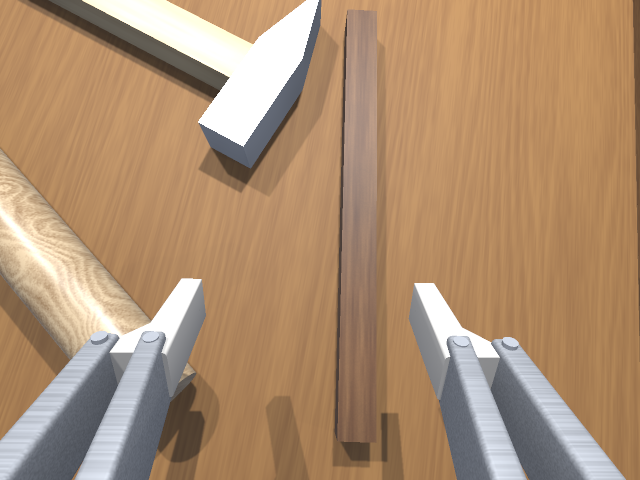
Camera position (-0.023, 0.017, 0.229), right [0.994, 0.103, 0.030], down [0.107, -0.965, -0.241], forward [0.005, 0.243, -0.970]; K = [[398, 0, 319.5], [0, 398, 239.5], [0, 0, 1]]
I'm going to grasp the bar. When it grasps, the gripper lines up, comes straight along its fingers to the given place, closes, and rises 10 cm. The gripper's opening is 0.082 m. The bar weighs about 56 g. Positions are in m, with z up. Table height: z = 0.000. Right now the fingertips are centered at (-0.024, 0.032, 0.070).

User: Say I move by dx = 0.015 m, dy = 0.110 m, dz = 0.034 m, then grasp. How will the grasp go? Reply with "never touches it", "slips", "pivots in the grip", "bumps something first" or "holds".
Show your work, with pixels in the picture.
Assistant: Open fingertips: (270, 0) and (485, 8)
Their height above the table: 0.105 m
Way in: clear.
Between the pads: nothing. They close 0.104 m short of it.
Answer: never touches it
